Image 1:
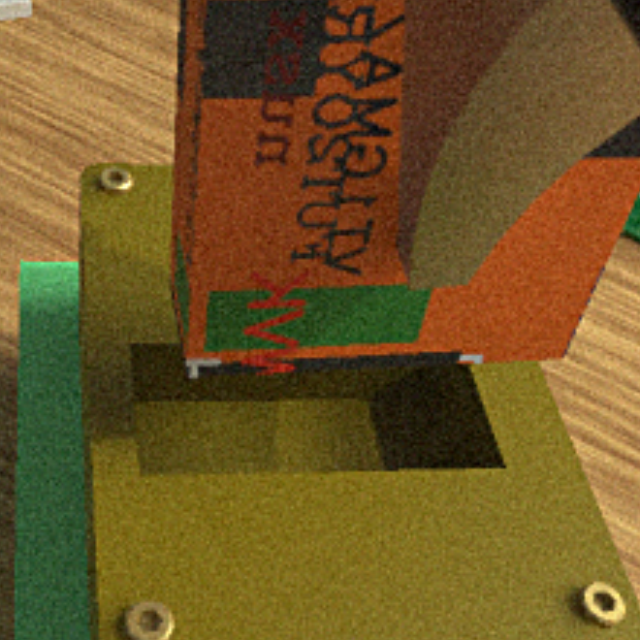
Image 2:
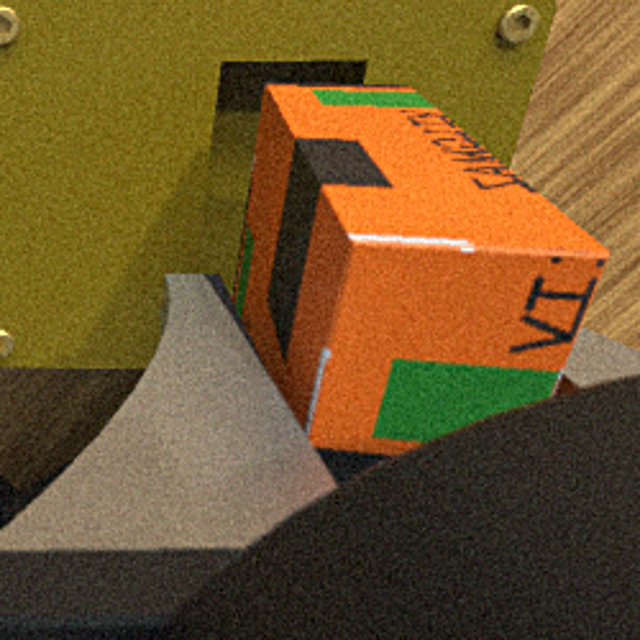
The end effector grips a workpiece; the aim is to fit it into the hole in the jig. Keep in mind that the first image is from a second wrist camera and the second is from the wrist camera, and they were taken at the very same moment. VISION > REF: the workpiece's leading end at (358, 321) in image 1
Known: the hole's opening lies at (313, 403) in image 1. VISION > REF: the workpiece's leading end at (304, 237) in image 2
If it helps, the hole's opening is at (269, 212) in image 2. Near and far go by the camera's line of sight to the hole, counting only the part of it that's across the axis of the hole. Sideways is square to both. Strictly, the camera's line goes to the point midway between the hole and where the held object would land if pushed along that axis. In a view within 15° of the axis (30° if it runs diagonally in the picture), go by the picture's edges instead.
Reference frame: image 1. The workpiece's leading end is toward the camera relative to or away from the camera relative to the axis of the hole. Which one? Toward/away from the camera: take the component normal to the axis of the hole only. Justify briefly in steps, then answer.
Image 1: leading end at (358, 321), hole at (313, 403)
Image 2: leading end at (304, 237), hole at (269, 212)
Let g be the gap along the axis, d the offset away from image 1's camera, and s the offset to the right in image 1
s ≈ 1.7 mm
In image 1 it looks 11.2 mm out along the axis: 0.64 g + 0.76 d - 0.01 s = 11.2
In image 2 it looks 5.9 mm out along the axis: 0.44 g - 0.85 d - 0.28 s = 5.9
Solving: g = 16.4 mm, d = 1.0 mm
Answer: away

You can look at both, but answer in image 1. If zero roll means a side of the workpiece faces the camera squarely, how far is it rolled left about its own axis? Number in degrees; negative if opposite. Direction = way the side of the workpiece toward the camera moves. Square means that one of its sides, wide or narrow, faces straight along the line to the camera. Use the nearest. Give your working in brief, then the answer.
Across its leading end, its midline runs from (177, 329) to (533, 313)
Square to the camera, that would run from (182, 286) to (547, 358)
So it's rolled about 22° right
Answer: -22

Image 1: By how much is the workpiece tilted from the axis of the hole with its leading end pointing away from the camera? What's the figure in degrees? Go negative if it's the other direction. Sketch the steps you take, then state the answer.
Leading end at (358, 321)
20 mm back along its center line: (392, 171)
If it were straight, that would be at (409, 188)
The difference has a component of 13.8 px away from the camera
At about 5.91 px/mm, that's 13.8 / 5.91 = 2.3 mm
Its tail end leans asin(2.3 / 20) = 7° that way, so its leading end points toward the camera
Answer: -7

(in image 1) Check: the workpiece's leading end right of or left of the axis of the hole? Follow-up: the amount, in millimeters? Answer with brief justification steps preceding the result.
Leading end at (358, 321), hole at (313, 403)
Gap along the axis ≈ 16.4 mm
Pushed straight in, it lands at (326, 403)
Its miss has a component of 12.8 px right
Scale that way ≈ 7.44 px/mm
Offset = 12.8 / 7.44 = 1.7 mm
Answer: 1.7 mm right

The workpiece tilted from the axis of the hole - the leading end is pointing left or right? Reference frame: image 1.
right

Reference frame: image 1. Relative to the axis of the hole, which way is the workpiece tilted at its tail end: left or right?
left
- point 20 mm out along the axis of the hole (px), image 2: (311, 259)
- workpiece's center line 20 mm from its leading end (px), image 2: (332, 301)
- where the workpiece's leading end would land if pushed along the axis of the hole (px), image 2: (270, 201)
